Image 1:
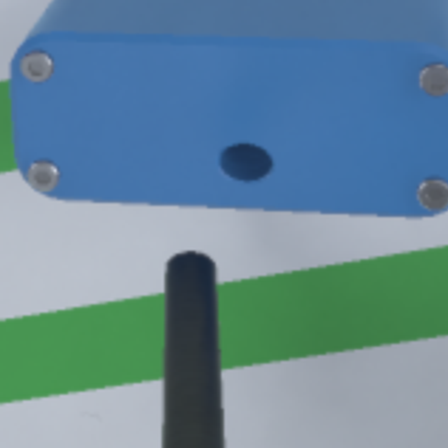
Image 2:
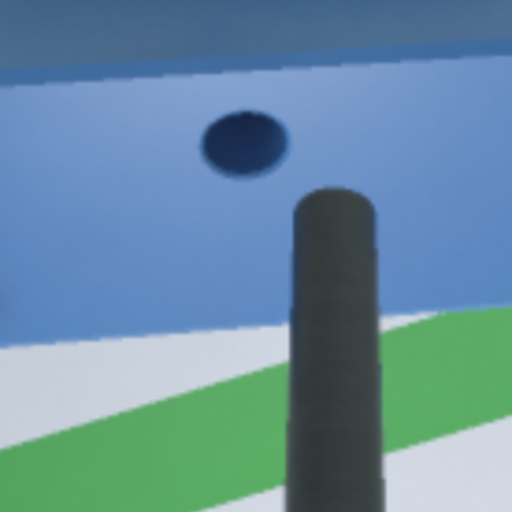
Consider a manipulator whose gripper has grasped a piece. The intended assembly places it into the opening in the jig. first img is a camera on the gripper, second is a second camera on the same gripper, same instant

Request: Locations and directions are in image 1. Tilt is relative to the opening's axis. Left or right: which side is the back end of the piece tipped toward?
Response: Right

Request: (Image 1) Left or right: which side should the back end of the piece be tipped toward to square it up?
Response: Left

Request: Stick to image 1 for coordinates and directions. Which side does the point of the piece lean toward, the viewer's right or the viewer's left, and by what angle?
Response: The viewer's left, 8°

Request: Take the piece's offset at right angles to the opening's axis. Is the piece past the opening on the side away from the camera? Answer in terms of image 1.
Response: Yes

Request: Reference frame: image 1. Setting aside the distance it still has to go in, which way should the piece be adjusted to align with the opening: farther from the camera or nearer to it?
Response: Nearer

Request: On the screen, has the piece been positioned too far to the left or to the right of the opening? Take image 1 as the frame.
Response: It has been positioned too far to the left.

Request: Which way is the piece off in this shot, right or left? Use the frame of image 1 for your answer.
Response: It's off to the left.

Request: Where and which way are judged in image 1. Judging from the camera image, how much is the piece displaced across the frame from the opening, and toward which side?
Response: 3.6 mm toward the left

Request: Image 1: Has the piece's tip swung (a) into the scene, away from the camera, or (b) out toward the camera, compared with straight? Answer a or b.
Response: a

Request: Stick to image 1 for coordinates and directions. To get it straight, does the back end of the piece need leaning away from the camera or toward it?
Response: Away from the camera

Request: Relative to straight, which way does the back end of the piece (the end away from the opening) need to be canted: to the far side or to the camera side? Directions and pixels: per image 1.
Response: Far side
